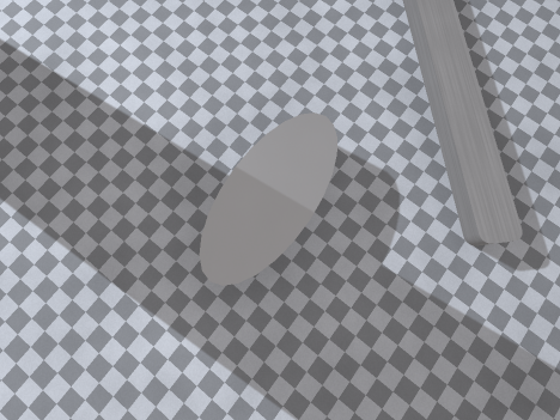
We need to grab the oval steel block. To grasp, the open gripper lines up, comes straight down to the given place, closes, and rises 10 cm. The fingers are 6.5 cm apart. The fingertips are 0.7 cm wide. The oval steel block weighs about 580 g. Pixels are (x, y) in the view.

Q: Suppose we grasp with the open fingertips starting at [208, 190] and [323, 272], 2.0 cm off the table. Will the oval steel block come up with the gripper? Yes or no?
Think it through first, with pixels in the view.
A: Way in: clear.
The fingers overlap it by 0.3 cm from their tips.
Width at the pads: 4.0 cm
Once gripped, the pads press on it about 5° from head-on.
Weight: about 580 g
Center of mass: [270, 199], 1.5 cm horizontally from the middle of where it's gripped
The pads can hold that.
Answer: Yes
